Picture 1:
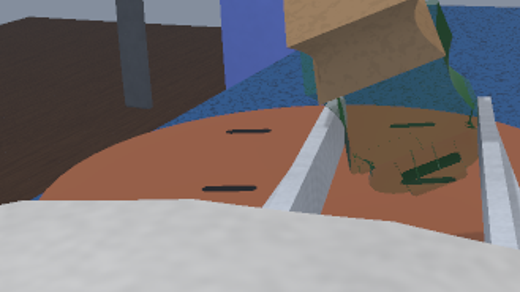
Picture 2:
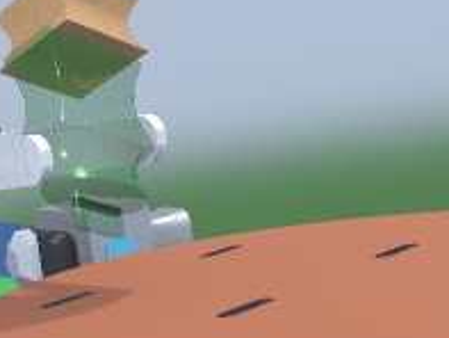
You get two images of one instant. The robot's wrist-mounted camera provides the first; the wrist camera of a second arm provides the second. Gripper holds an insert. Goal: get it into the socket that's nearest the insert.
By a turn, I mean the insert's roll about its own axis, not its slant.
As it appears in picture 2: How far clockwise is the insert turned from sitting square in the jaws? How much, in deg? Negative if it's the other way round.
+13

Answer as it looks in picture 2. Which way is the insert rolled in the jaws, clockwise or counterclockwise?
clockwise

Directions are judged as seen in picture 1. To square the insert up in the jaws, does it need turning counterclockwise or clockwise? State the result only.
clockwise
